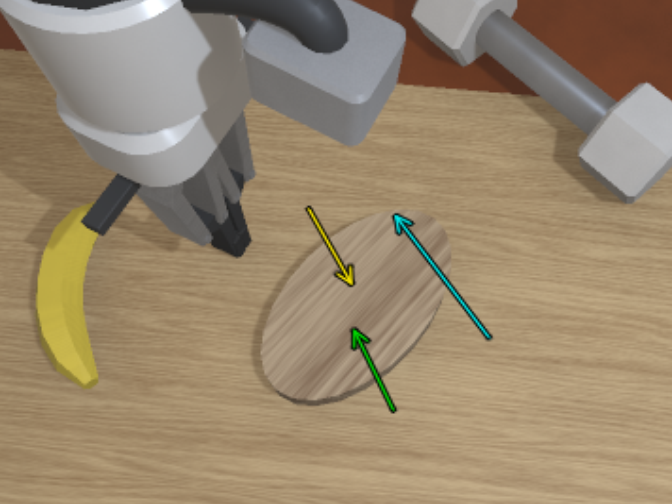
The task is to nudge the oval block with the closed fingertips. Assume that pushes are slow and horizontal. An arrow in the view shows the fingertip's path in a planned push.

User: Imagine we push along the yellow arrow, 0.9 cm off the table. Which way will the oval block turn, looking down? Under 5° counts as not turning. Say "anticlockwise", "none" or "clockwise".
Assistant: none
